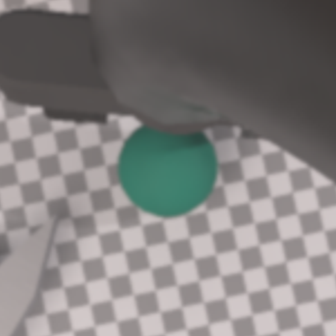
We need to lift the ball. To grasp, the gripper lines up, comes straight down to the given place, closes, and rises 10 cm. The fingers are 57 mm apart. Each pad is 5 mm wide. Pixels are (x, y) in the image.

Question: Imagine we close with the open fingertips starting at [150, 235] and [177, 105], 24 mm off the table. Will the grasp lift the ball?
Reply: Yes.
